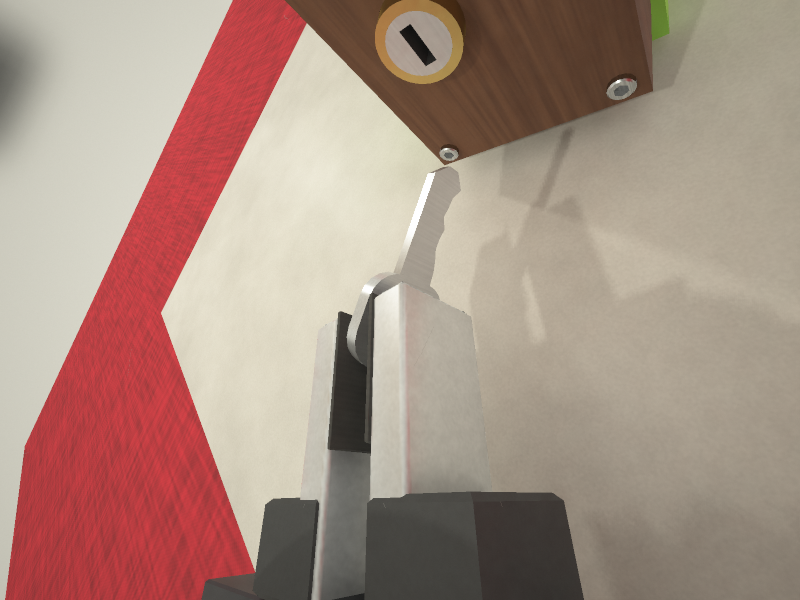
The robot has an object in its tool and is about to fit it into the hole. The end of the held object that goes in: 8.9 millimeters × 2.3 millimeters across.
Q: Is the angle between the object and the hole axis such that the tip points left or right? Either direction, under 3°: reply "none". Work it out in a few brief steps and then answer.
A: Tip at (450, 169)
20 mm back along its center line: (419, 258)
If it were straight, that would be at (437, 256)
The difference has a component of 15.9 px left
At about 4.87 px/mm, that's 15.9 / 4.87 = 3.3 mm
Its tail end leans asin(3.3 / 20) = 9° that way, so its tip points right
Answer: Right

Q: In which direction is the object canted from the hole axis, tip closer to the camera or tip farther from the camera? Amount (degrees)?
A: 15° closer

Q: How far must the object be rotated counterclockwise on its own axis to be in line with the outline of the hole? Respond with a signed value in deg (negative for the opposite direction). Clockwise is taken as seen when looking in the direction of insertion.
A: -7

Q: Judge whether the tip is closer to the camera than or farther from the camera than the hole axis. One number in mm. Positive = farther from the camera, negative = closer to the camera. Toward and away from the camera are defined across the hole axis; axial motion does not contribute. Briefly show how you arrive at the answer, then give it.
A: Tip at (450, 169), hole at (418, 46)
Gap along the axis ≈ 26.2 mm
Pushed straight in, it lands at (464, 73)
Its miss has a component of 19.1 px farther from the camera
Scale that way ≈ 4.04 px/mm
Offset = 19.1 / 4.04 = 4.7 mm
Answer: 4.7

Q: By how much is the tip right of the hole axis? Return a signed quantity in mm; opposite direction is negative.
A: 11.3
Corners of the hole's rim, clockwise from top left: (399, 31), (410, 23), (436, 59), (425, 66)
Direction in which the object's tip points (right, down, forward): [0.33, -0.94, 0.01]
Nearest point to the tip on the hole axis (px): (398, 145)
